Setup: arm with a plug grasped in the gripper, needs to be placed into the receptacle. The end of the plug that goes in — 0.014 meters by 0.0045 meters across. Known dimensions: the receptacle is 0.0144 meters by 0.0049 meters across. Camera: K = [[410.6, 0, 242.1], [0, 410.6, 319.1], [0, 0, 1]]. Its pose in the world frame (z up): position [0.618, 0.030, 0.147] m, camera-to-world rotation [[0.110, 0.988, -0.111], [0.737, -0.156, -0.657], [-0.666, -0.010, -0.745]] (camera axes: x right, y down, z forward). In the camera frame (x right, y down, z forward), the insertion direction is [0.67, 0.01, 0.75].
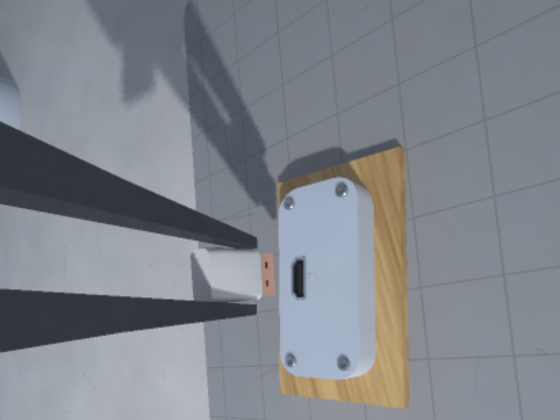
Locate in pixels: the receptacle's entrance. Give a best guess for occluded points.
(298,278)
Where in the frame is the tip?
(269,274)
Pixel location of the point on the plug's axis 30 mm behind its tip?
(206,276)
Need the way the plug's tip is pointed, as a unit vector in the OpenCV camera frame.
[0.66, -0.09, 0.74]
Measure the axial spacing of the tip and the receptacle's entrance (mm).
17 mm
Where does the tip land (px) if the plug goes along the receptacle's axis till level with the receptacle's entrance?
(296,278)
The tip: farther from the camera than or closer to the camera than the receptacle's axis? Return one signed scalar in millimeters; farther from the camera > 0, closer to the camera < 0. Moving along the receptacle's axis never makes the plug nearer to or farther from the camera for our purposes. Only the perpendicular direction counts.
1
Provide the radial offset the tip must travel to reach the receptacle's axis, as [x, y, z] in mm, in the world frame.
[0.0, 0.7, 0.0]
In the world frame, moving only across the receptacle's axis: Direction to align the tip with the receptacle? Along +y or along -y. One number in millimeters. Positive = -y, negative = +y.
-1
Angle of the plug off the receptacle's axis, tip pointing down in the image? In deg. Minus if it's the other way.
-6
